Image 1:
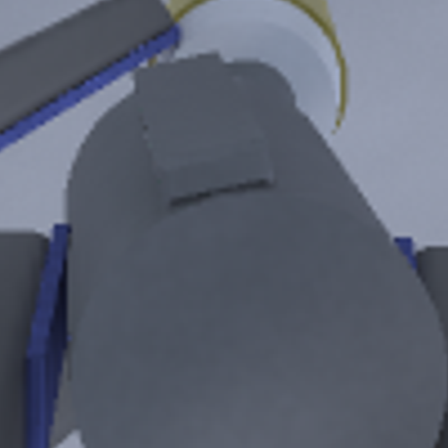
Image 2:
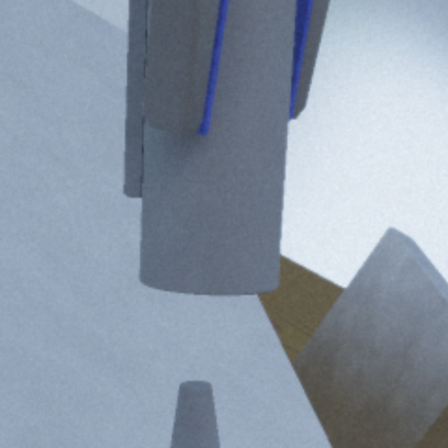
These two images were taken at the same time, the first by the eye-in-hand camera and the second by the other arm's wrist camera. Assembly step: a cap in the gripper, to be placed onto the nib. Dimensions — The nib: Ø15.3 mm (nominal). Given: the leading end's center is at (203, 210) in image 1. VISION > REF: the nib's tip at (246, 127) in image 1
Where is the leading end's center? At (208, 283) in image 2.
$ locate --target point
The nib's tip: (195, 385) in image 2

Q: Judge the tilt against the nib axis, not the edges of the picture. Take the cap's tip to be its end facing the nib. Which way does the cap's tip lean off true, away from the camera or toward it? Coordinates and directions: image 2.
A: Toward
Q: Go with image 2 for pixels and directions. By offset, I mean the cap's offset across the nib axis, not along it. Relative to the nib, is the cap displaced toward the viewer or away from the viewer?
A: Toward the viewer
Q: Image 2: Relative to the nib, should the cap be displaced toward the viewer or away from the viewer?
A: Away from the viewer
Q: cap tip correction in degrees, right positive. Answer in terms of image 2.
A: 2
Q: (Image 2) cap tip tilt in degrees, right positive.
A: -2
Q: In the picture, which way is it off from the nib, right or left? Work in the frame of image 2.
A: right
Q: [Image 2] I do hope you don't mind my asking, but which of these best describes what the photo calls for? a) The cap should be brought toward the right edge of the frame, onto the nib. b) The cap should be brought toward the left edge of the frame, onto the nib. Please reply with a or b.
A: b
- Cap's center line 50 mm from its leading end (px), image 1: (253, 360)
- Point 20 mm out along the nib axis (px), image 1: (245, 163)
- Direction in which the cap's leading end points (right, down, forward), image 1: [-0.04, -0.13, 0.99]
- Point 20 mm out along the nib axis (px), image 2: (196, 245)
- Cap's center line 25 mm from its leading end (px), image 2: (217, 92)
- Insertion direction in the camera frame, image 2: [0.00, 0.95, 0.32]
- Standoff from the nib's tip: 15.6 mm
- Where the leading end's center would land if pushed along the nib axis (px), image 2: (208, 394)
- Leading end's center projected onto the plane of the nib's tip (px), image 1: (207, 178)
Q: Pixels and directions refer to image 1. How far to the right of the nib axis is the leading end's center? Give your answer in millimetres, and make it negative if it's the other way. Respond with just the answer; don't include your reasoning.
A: -2.8
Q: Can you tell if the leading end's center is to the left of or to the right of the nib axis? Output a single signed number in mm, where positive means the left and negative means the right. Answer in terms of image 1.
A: 2.8
